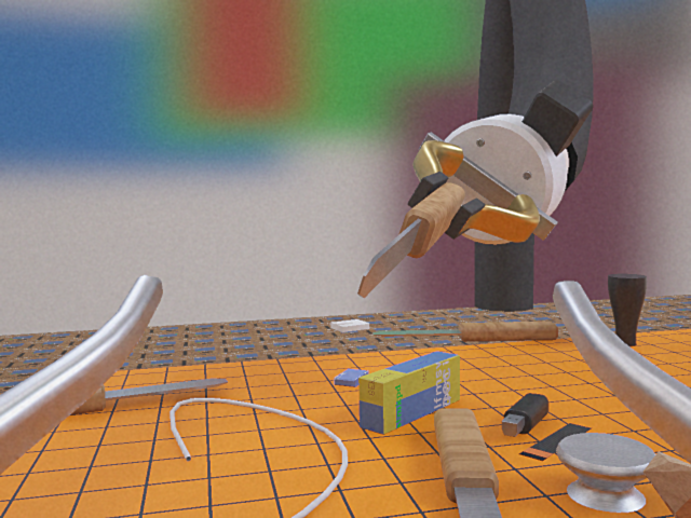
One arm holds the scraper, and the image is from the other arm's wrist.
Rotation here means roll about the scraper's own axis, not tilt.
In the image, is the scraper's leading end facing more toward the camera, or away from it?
toward
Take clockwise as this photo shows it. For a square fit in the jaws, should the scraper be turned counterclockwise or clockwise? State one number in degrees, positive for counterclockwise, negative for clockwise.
-14.0
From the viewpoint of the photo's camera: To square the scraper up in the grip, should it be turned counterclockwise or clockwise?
clockwise
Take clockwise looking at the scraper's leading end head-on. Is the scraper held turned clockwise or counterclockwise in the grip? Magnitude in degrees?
14.0° counterclockwise
